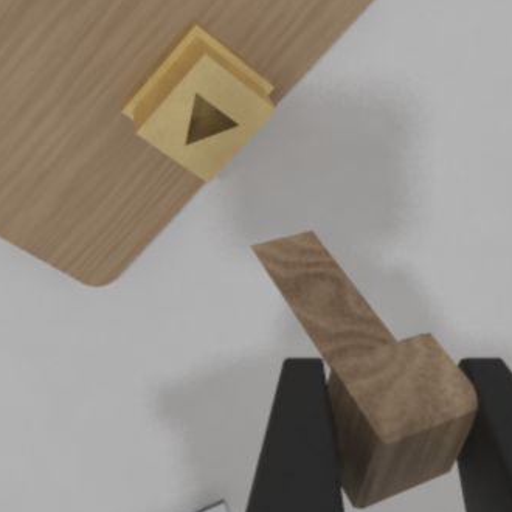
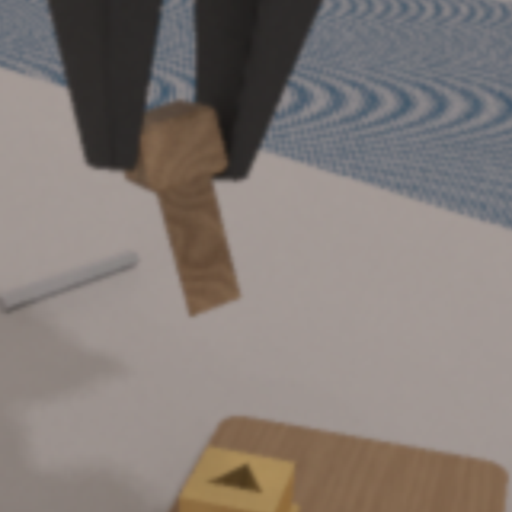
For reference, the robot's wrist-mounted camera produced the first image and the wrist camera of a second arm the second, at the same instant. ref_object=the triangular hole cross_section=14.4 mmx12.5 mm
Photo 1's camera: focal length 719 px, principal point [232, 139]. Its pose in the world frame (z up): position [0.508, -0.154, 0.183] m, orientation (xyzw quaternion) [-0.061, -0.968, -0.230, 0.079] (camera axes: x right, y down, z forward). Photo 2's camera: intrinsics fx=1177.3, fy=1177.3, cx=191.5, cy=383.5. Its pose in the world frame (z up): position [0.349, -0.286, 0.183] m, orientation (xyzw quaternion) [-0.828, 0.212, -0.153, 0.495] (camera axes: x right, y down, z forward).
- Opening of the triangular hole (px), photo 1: [206, 121]
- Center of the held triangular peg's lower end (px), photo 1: [278, 252]
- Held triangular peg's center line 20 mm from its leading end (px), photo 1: [331, 328]
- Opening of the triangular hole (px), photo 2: [239, 479]
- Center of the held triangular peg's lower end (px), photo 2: [209, 303]
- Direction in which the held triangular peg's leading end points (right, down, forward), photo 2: [0.24, 0.88, 0.41]
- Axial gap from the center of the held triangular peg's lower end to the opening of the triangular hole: 46 mm
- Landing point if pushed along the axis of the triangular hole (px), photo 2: [200, 469]
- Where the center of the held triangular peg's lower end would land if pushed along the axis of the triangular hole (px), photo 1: [235, 147]
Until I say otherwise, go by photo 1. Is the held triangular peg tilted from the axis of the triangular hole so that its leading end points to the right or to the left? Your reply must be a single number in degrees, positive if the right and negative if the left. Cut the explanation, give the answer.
-10
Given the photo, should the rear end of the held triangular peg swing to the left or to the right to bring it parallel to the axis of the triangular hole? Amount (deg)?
10° left
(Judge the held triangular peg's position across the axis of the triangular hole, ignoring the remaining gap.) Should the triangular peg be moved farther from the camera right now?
No
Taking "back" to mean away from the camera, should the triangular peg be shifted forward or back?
forward
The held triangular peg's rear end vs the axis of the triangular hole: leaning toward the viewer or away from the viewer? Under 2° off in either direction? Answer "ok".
Away
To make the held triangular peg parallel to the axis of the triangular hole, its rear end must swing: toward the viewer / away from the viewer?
Toward
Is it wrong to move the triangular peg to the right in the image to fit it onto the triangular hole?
Yes
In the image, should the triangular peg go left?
Yes
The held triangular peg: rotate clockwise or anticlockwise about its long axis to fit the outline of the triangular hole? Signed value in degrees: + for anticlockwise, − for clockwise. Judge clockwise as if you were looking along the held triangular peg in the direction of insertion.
-39
